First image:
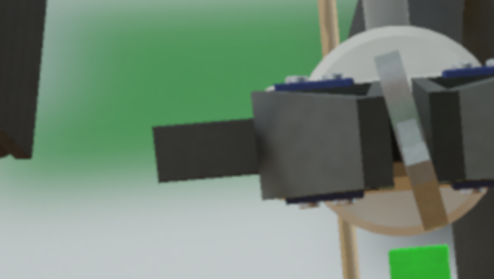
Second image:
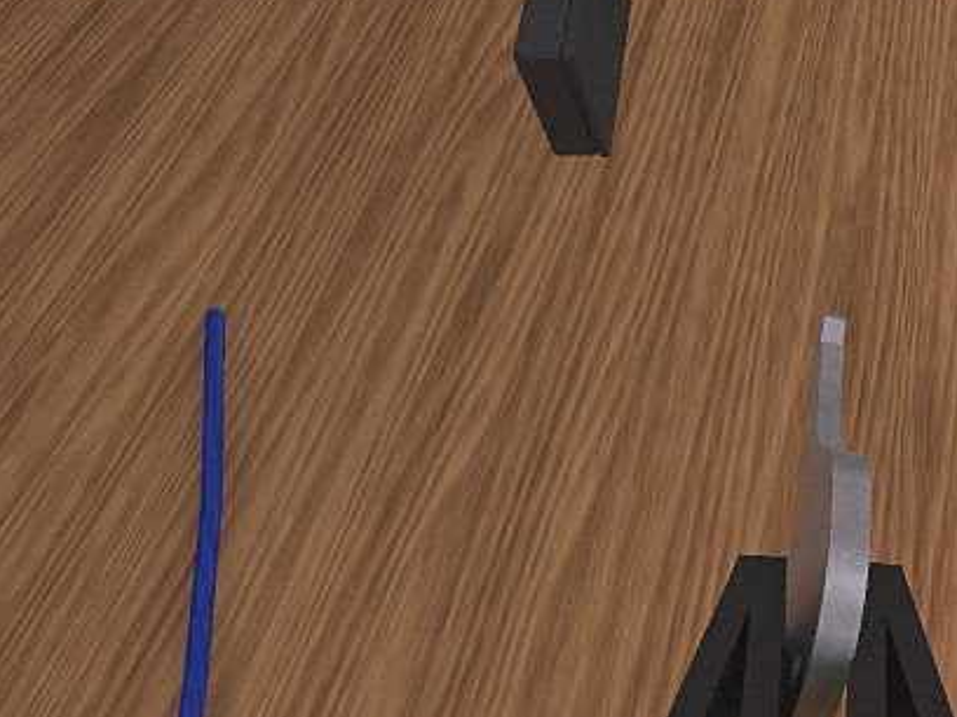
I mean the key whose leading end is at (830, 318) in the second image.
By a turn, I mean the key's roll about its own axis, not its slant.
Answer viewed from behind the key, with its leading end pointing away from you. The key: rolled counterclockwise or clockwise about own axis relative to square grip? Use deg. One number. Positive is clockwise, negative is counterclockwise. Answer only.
12

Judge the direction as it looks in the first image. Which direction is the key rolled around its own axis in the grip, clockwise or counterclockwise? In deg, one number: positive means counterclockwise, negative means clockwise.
12
